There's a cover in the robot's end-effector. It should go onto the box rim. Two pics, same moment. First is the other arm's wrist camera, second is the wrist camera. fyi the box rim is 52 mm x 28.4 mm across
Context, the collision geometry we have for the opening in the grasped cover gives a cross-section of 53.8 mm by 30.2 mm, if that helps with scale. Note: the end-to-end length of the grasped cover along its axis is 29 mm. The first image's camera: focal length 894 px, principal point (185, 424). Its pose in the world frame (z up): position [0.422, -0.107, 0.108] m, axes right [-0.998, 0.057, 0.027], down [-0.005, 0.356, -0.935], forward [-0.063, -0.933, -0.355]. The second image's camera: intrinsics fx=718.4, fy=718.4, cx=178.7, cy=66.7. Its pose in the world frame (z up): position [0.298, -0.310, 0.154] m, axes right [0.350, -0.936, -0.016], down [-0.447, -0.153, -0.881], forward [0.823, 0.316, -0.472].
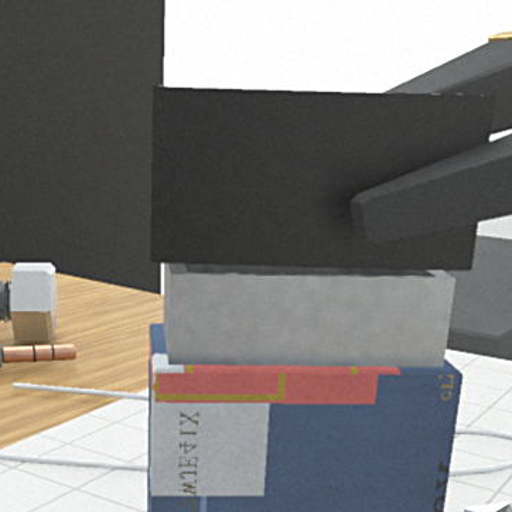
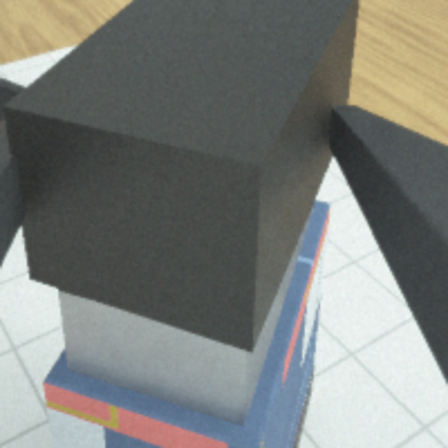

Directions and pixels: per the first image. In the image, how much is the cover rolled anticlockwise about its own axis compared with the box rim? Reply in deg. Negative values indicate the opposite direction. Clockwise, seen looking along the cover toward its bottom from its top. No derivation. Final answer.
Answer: -3

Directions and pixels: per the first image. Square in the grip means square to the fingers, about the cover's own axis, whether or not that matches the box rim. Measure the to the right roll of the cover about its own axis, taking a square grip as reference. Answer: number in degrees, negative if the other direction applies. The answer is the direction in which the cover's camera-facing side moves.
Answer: -23

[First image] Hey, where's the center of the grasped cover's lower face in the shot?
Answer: (299, 251)

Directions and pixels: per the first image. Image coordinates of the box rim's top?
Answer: (300, 261)

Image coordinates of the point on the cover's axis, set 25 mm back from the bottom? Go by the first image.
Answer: (309, 115)

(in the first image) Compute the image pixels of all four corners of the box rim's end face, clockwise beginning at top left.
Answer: (164, 247), (410, 251), (455, 278), (170, 274)

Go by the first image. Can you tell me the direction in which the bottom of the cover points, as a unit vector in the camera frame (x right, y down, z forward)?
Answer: [-0.03, 0.93, 0.35]

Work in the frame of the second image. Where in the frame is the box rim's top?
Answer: (207, 203)

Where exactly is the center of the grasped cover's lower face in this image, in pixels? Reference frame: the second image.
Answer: (210, 193)

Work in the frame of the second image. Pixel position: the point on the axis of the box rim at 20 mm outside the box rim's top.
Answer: (208, 101)

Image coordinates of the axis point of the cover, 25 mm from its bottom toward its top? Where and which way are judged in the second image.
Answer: (210, 61)

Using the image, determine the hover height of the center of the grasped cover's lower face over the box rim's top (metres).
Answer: 0.0020 m

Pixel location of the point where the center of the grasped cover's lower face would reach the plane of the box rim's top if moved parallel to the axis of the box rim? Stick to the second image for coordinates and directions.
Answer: (210, 202)

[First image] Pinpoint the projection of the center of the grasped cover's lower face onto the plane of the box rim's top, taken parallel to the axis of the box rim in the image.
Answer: (298, 261)

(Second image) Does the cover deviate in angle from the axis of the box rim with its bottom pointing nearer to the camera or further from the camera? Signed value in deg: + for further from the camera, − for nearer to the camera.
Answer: 0
